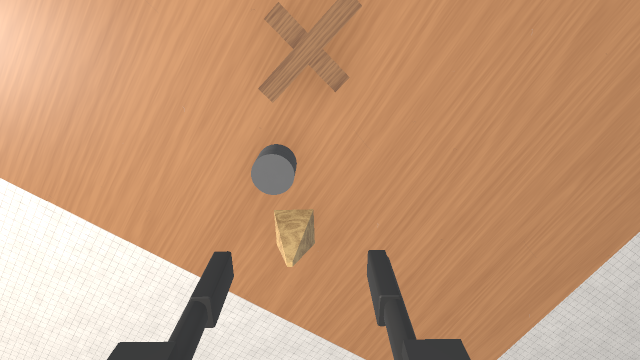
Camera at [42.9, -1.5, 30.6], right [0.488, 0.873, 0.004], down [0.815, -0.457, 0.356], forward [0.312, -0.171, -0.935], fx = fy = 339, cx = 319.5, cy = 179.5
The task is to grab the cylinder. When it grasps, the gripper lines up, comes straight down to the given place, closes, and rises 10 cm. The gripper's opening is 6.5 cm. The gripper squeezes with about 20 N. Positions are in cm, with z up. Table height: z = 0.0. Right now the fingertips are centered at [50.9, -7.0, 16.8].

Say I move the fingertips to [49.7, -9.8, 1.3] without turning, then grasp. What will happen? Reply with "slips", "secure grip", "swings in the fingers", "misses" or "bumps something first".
secure grip

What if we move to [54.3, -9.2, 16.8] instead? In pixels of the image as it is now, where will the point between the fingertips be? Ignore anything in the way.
[295, 329]

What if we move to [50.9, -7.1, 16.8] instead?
[297, 265]

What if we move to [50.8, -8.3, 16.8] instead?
[275, 273]

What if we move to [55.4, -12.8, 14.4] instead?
[257, 334]
